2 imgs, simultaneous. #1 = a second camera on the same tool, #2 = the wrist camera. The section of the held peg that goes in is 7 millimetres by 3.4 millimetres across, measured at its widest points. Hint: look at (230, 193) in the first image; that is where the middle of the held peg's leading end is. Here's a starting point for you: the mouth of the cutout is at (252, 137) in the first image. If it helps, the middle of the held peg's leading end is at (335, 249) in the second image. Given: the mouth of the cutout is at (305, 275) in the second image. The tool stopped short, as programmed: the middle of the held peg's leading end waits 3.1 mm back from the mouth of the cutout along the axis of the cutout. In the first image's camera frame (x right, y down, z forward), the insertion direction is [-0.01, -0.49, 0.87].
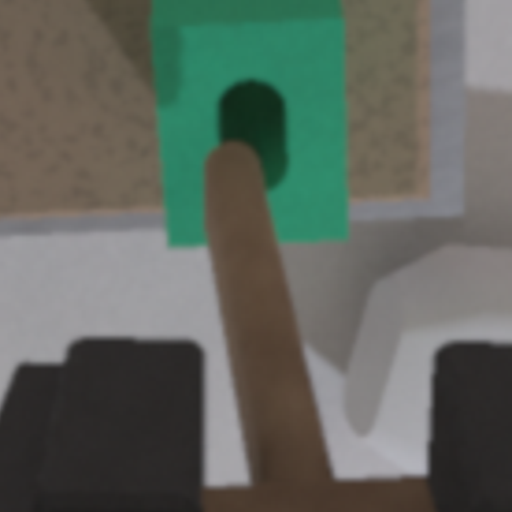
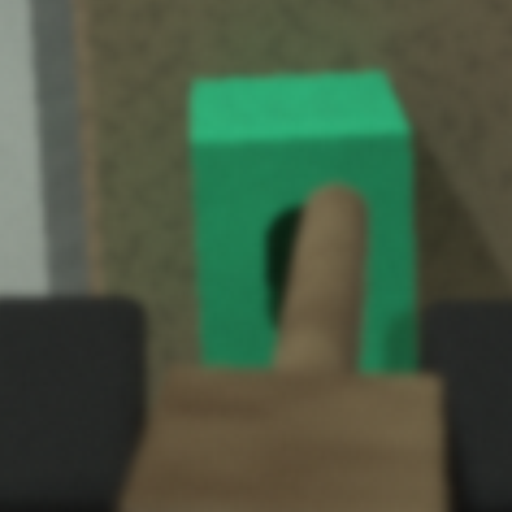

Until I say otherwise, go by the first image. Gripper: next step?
Swing the held peg's back end 5° to the left, pivoting on its tip. Twist it 3° anticlockwise, as seen from its back end. Move the held peg 1.4 mm to the right and 2.3 mm nearer to the camera. Then slide it straight in.
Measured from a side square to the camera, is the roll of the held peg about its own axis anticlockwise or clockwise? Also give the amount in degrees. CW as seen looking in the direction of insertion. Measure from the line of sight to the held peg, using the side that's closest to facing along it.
clockwise, 11°
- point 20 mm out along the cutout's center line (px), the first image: (258, 306)
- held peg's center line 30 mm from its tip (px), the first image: (292, 490)
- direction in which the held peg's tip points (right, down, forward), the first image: [-0.11, -0.49, 0.86]
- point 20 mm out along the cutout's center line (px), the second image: (326, 393)
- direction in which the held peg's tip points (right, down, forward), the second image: [0.09, -0.22, 0.97]
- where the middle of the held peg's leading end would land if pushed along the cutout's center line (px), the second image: (332, 234)
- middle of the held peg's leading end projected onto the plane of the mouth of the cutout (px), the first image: (230, 170)
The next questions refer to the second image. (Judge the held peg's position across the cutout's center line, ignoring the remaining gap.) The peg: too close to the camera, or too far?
Too close
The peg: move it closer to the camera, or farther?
Farther
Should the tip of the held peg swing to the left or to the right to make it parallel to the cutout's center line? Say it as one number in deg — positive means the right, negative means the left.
-5
